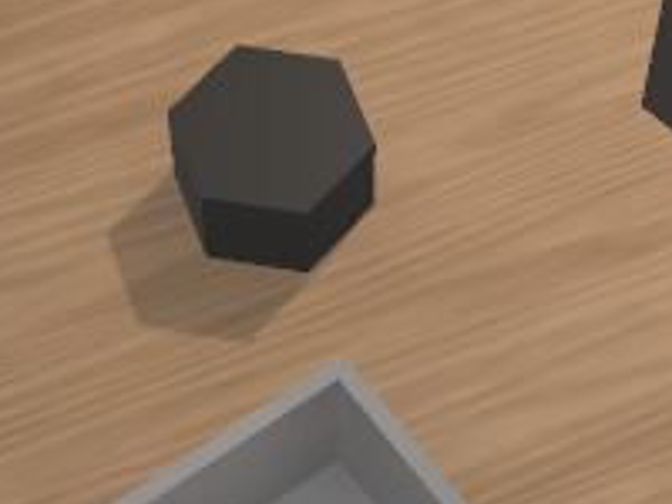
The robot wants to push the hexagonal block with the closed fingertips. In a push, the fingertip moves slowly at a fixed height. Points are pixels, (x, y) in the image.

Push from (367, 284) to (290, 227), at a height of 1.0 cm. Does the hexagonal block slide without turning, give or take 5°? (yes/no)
no
